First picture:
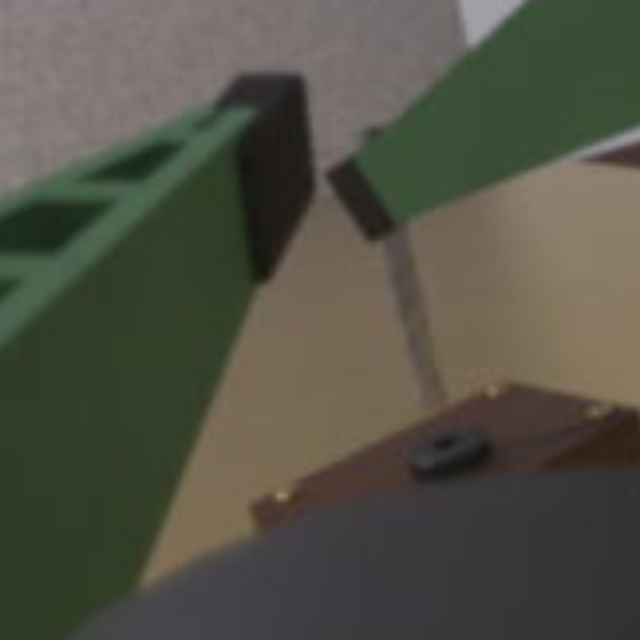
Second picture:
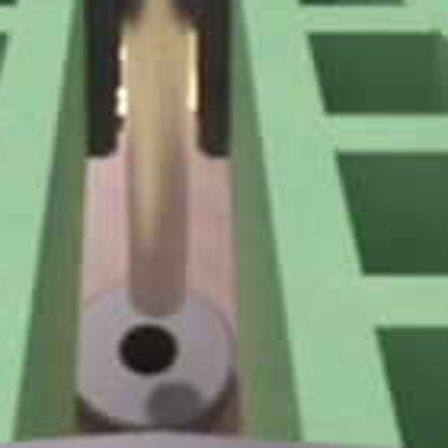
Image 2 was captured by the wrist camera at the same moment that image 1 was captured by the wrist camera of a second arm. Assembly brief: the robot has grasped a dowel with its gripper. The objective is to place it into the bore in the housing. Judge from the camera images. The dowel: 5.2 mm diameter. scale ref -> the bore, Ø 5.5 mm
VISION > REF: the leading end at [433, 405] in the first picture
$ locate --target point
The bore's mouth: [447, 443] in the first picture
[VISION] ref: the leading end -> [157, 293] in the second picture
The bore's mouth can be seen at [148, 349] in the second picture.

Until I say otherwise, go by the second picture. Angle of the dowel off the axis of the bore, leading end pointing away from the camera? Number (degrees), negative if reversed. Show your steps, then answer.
If it were straight, the dowel would be seen about 33° from end-on
It's seen about 33° from end-on
Its tail end leans 33 - 33 = 0°
=> 0
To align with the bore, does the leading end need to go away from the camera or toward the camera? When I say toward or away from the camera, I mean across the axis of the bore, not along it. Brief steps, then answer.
The second picture: leading end at [157, 293], bore at [148, 349]
The first picture: leading end at [433, 405], bore at [447, 443]
Let g be the gap along the axis, d the offset away from the second picture's camera, and s the offset to the right in the second picture
s ≈ 0.9 mm
In the second picture it looks 4.8 mm out along the axis: 0.53 g + 0.85 d = 4.8
In the first picture it looks 7.2 mm out along the axis: 0.94 g + 0.11 d + 0.33 s = 7.2
Solving: g = 7.2 mm, d = 1.2 mm
=> Toward
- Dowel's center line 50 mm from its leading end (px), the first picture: [373, 148]
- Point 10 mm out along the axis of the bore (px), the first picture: [435, 392]
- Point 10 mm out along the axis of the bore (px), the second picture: [148, 287]
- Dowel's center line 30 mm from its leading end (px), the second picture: [157, 74]
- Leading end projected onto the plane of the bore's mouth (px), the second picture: [157, 338]
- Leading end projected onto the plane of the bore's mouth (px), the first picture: [442, 442]
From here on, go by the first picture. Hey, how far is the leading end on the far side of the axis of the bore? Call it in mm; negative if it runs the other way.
1.2
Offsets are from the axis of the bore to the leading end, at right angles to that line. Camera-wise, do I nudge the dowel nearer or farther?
nearer
